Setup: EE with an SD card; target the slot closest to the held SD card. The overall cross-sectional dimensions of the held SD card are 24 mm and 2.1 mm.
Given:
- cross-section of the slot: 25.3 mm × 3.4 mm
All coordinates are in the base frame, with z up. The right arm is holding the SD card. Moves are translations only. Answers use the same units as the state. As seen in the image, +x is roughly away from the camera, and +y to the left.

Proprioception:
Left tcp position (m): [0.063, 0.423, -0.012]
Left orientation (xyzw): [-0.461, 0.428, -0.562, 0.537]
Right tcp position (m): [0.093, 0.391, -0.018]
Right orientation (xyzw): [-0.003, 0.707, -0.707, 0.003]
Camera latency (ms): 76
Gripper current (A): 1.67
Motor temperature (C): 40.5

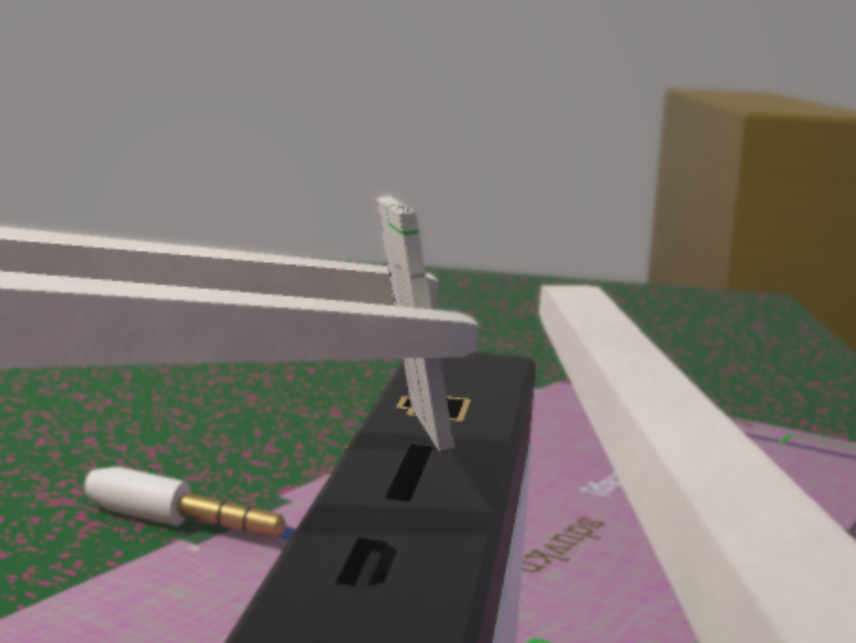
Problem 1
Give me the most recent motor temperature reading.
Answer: 40.5 C
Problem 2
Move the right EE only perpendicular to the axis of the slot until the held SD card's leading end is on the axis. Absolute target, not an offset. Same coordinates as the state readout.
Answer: [0.094, 0.393, -0.018]
